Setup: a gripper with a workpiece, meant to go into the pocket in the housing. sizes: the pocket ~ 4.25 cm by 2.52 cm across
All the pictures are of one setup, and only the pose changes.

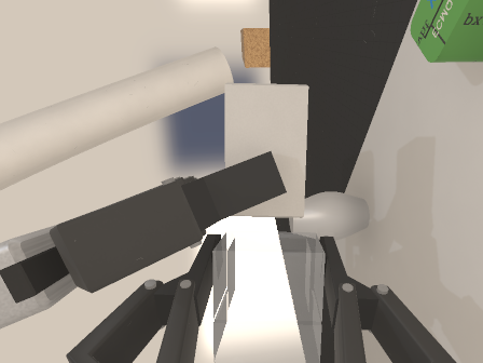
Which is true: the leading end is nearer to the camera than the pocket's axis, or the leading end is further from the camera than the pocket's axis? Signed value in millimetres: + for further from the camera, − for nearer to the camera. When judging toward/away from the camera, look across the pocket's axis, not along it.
-11.8
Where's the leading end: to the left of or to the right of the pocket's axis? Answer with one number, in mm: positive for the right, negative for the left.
-2.7
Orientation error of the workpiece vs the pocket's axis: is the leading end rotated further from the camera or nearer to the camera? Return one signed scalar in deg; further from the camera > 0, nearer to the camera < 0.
0.0
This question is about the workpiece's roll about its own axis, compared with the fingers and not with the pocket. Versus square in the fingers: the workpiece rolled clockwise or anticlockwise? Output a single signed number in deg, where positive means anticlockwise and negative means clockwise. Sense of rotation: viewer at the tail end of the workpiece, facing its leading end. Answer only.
-10.2
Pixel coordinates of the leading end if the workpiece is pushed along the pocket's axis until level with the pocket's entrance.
[265, 247]
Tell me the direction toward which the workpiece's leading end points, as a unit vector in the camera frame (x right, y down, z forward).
[-0.02, 0.99, 0.15]

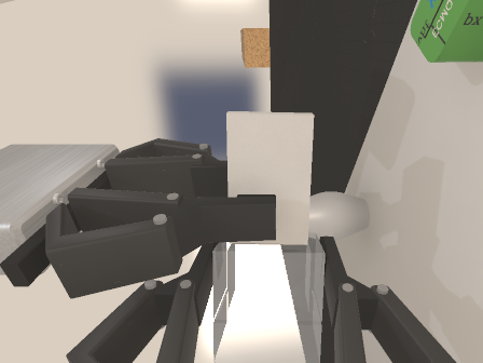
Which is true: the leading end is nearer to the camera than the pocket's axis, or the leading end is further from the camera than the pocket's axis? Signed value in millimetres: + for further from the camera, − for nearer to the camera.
-13.7
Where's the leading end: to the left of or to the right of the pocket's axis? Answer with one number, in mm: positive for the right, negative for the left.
-0.6
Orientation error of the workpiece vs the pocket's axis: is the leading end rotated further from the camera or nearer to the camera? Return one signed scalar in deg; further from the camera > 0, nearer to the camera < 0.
5.8
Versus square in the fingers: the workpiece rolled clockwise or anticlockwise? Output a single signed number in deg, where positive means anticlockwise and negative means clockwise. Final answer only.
-0.3
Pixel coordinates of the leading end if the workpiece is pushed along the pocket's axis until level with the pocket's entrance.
[269, 248]
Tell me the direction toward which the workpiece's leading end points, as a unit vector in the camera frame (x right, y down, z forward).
[-0.02, 0.97, 0.25]

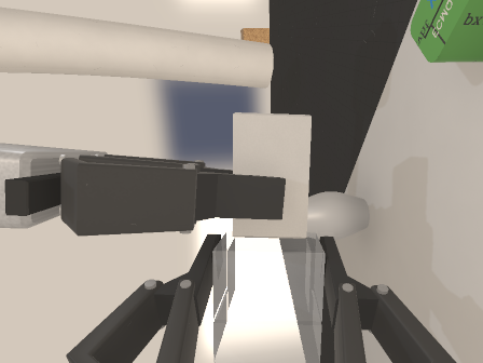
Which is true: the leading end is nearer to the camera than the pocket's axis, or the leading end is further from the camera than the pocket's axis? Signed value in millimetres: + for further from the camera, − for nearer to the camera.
-5.7
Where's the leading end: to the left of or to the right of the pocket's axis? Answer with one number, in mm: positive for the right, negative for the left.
-0.4
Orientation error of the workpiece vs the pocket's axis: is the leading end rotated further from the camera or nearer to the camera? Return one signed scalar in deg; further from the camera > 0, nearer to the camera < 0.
-0.9
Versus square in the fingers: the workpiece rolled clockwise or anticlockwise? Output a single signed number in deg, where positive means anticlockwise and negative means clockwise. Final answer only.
-10.4
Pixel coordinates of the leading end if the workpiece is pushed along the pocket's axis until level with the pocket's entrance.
[269, 243]
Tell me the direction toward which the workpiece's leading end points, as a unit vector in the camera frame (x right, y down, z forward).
[-0.03, 0.99, 0.13]

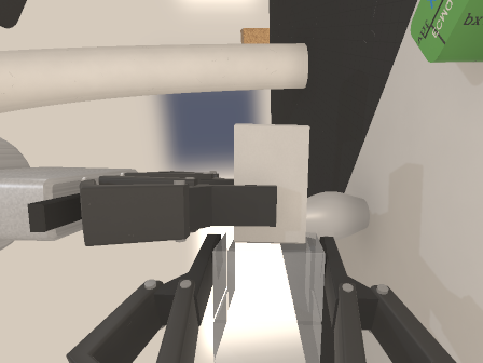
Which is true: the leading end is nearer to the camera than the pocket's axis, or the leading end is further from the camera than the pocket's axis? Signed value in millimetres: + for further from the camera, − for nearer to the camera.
0.0
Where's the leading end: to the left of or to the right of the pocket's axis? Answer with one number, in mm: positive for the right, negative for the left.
0.0
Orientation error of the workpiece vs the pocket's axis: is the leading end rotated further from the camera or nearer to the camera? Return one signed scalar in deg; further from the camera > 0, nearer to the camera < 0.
0.0
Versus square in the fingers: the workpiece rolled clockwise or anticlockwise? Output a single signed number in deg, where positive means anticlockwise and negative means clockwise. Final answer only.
0.0
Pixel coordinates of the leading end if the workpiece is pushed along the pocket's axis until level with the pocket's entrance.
[270, 240]
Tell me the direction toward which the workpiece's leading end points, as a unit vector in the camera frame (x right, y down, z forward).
[-0.02, 0.99, 0.15]

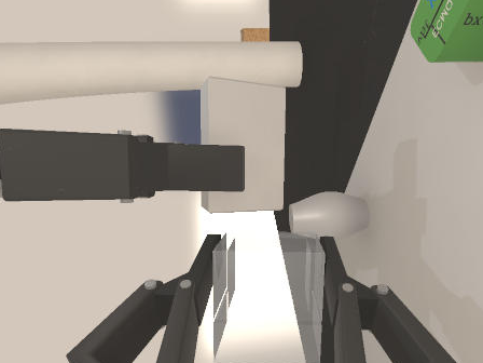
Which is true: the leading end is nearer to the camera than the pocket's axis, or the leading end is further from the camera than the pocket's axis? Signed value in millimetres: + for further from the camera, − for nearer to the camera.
-9.1
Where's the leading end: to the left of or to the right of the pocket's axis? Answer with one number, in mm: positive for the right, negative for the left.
-15.1
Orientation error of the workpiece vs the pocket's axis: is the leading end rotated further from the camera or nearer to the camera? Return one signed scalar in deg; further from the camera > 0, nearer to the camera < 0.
-2.4
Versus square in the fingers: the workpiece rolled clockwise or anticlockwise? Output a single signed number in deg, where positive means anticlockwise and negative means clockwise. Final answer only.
24.3
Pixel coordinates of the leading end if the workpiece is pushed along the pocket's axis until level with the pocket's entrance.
[241, 245]
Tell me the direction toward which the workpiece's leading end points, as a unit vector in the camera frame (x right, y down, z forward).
[-0.02, 0.99, 0.10]

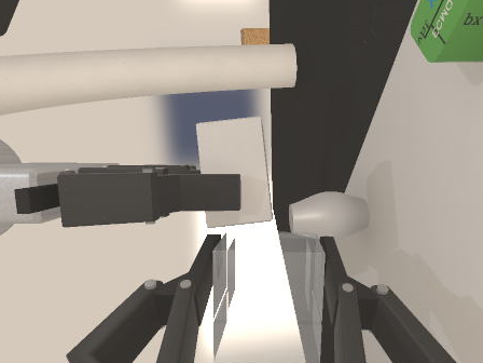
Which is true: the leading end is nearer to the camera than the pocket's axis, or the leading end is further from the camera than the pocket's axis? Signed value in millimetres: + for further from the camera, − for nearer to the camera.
15.4
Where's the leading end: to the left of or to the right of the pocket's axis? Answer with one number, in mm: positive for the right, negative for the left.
-16.3
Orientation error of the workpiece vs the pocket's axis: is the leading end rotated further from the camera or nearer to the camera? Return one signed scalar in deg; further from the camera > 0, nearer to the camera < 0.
-10.9
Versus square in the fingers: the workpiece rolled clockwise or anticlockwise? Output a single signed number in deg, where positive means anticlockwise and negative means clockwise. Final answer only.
0.7
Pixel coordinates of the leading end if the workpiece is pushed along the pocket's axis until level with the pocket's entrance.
[241, 232]
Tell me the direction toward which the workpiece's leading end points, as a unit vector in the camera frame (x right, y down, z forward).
[0.11, 0.99, -0.03]

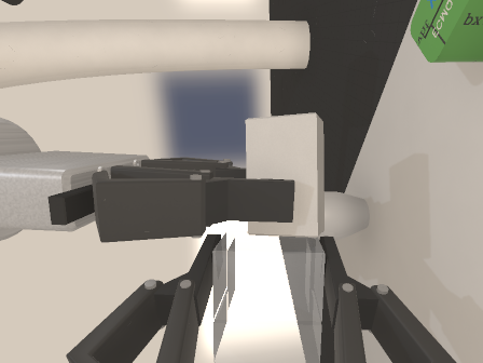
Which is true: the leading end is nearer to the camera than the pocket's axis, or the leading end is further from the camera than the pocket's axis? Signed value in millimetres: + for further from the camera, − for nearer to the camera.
-4.2
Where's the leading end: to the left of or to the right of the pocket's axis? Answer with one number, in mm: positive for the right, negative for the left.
9.0
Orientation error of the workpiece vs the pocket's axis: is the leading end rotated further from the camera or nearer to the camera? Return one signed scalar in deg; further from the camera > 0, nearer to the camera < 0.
-6.2
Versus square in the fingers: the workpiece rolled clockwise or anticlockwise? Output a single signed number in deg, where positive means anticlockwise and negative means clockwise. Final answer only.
-17.4
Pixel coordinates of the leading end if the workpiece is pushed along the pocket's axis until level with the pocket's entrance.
[286, 243]
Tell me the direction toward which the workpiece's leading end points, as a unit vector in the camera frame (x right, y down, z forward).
[0.01, 1.00, 0.04]

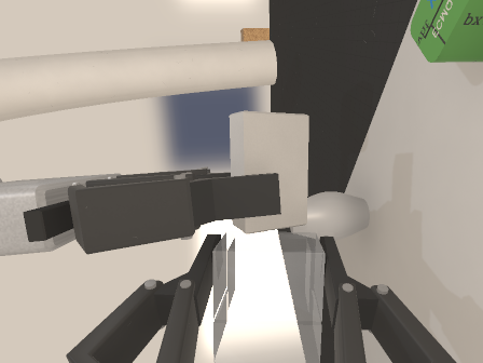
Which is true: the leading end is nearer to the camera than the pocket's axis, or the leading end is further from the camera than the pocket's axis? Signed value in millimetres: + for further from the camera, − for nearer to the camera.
4.1
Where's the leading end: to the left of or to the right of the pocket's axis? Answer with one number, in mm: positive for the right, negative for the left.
-0.6
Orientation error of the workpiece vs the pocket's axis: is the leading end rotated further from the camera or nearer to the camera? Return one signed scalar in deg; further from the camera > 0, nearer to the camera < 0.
1.8
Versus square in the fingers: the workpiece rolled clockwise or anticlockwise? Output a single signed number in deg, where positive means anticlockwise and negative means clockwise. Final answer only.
22.2
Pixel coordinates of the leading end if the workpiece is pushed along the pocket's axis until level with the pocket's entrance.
[269, 238]
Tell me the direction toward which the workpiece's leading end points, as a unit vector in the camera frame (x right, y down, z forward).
[0.00, 0.98, 0.18]
